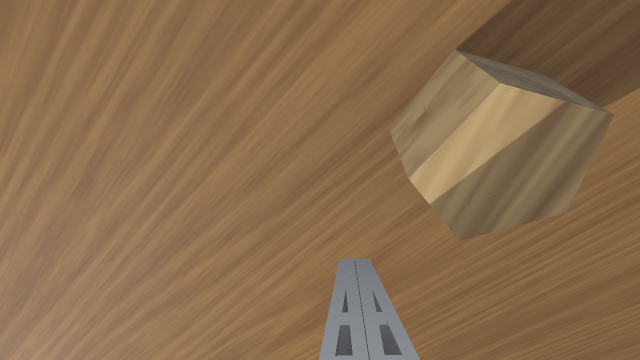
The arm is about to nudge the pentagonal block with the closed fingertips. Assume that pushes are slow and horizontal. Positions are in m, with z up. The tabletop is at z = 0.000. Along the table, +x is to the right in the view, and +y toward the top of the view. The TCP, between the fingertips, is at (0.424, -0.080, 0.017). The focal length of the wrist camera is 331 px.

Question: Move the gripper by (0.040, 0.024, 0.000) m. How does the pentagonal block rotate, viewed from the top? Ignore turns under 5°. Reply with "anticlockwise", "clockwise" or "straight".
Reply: anticlockwise
